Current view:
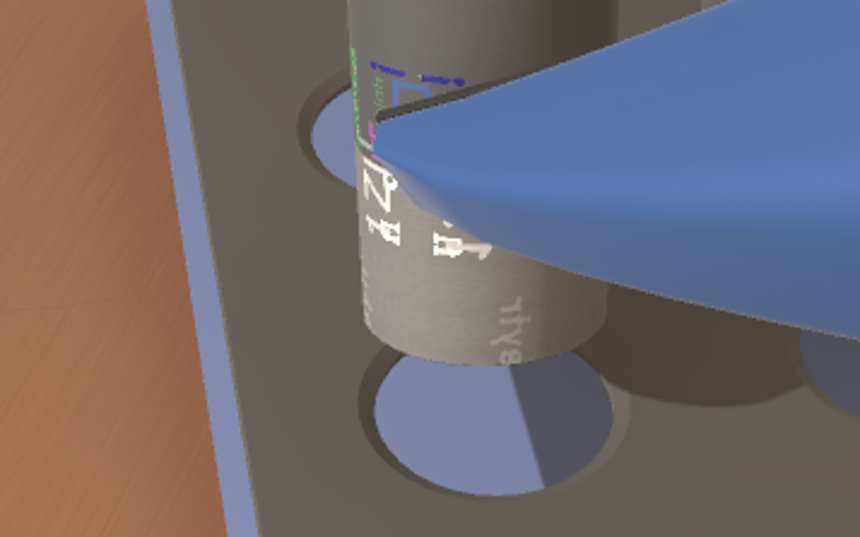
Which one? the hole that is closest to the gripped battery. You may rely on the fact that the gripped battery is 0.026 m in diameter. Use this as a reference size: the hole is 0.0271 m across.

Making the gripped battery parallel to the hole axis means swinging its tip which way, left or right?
Left
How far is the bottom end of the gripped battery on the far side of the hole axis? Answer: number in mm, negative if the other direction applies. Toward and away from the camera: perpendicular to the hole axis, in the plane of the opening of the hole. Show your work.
Tip at x=485, y=312, hole at x=494, y=400
Gap along the axis ≈ 12.0 mm
Pushed straight in, it lands at x=482, y=394
Its miss has a component of 5.9 px away from the camera
Scale that way ≈ 6.34 px/mm
Offset = 5.9 / 6.34 = 0.9 mm
Final answer: +0.9
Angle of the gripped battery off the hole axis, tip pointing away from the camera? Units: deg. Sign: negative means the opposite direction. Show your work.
If it were straight, the gripped battery would be seen about 48° from end-on
It's seen about 65° from end-on
Its top leans 65 - 48 = 17° away from the camera, so its tip points toward the camera
Final answer: -17
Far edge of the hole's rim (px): x=496, y=317
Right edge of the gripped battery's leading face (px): x=606, y=312
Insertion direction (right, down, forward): [-0.01, 0.57, 0.82]
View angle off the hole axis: 45°
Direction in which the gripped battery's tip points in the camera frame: [0.01, 0.78, 0.62]
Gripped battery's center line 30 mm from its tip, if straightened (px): x=491, y=66
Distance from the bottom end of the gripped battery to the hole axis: 1.6 mm
